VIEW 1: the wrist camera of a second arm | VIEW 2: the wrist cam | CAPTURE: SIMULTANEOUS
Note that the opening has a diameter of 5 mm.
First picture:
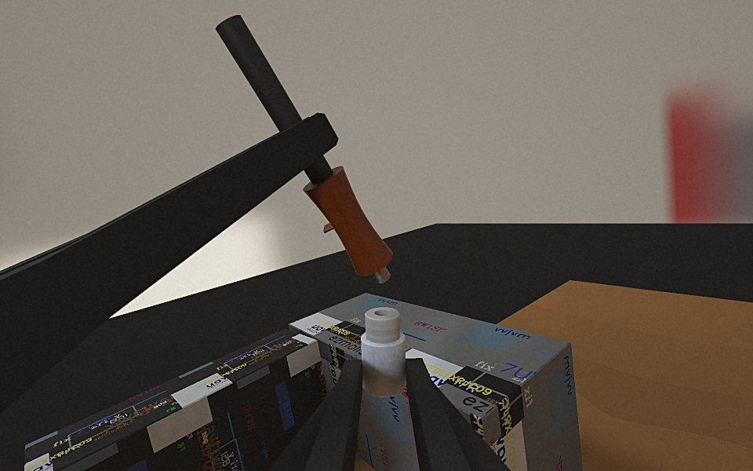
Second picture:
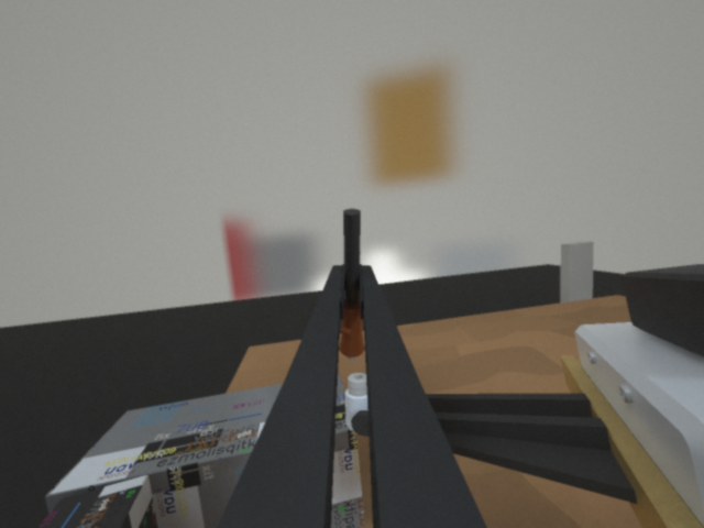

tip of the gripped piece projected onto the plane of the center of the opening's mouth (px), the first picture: (384,308)
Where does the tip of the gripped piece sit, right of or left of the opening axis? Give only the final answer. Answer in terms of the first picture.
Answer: right
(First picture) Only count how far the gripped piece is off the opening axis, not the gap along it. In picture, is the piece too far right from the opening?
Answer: Yes
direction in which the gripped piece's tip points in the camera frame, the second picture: [0.00, 0.86, 0.51]
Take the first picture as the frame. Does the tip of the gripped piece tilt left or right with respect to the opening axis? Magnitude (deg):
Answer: right, 26°
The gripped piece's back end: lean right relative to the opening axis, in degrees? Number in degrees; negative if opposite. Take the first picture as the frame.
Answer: -26
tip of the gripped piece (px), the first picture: (384,278)
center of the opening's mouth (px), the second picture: (358,376)
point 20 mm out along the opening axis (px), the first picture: (380,249)
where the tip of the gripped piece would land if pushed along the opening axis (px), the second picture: (352,374)
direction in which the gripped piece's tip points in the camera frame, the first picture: [0.47, 0.80, 0.38]
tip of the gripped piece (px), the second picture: (352,356)
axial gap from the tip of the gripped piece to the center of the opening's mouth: 9.8 mm
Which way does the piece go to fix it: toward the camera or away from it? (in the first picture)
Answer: Toward the camera, 3.9 mm.
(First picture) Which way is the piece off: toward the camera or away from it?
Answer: Away from the camera, 3.9 mm.
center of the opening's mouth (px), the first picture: (382,312)
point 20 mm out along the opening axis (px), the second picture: (357,337)
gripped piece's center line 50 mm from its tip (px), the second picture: (352,276)
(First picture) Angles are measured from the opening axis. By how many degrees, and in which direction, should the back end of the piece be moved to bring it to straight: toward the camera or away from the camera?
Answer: 17°, away from the camera
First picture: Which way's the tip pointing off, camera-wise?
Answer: Away from the camera.
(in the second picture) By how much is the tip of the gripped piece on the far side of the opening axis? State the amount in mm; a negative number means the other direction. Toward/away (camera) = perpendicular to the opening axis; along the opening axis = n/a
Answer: +2.6
